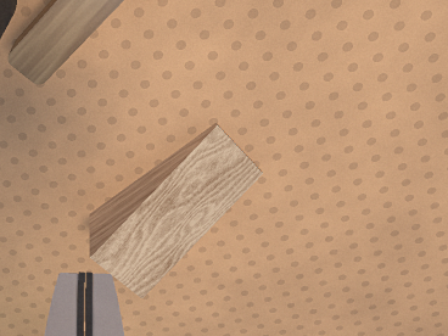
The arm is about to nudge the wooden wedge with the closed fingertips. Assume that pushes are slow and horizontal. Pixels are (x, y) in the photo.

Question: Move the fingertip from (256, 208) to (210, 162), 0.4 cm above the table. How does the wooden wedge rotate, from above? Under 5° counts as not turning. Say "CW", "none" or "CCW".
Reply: CCW
